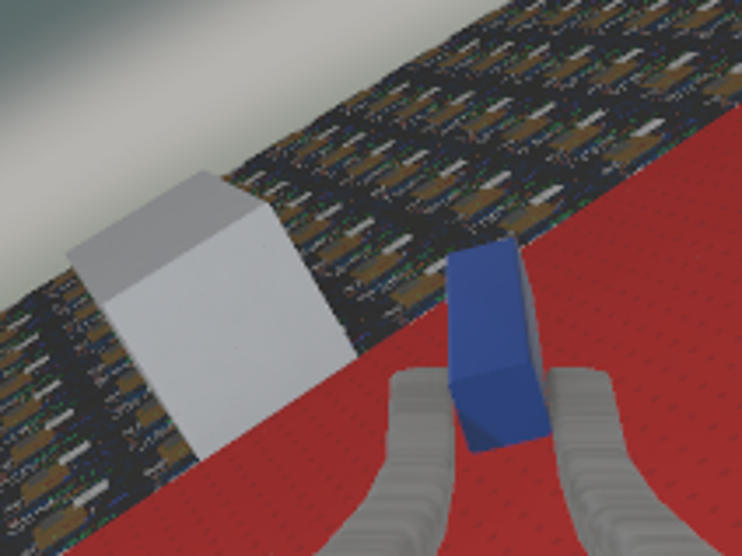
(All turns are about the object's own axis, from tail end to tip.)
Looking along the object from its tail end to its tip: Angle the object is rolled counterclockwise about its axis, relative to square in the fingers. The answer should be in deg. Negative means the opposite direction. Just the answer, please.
16
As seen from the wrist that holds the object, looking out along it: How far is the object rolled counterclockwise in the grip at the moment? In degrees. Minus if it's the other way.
16
